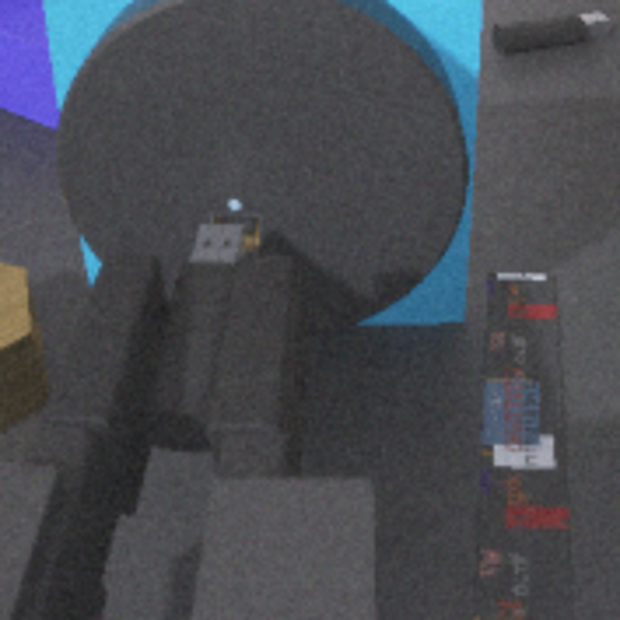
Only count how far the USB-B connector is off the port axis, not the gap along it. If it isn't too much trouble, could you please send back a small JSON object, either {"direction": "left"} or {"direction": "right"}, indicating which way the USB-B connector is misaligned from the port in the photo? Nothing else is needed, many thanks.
{"direction": "left"}
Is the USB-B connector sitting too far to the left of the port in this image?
Yes
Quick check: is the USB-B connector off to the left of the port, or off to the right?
It's off to the left.
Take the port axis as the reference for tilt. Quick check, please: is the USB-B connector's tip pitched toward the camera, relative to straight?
Yes
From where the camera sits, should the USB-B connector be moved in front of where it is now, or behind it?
behind
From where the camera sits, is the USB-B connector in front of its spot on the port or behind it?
in front
